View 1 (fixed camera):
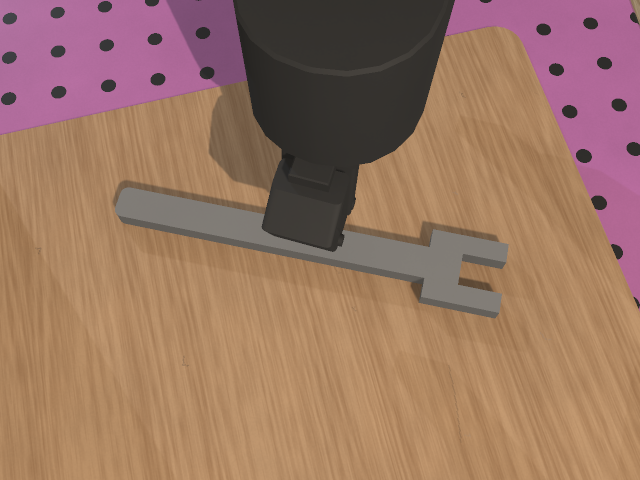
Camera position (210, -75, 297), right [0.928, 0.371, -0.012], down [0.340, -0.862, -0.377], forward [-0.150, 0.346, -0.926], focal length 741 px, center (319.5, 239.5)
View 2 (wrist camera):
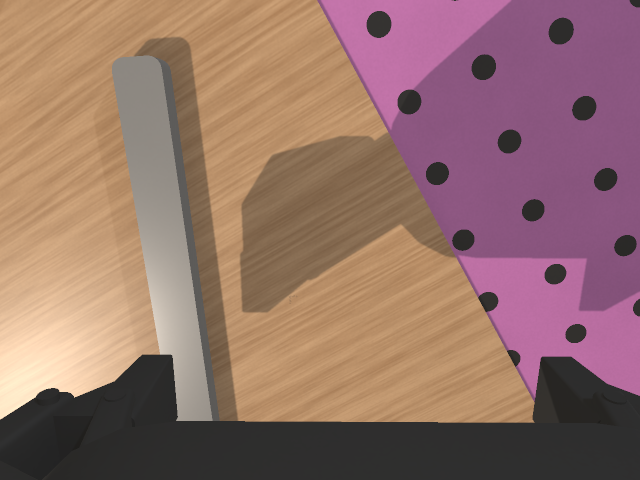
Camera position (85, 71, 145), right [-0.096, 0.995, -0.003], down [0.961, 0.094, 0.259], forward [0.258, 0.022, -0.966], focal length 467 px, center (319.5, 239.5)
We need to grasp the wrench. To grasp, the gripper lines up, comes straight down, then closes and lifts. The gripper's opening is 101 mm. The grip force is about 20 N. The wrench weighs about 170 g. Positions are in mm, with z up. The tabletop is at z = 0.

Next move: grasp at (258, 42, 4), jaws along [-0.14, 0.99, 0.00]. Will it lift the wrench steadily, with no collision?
No
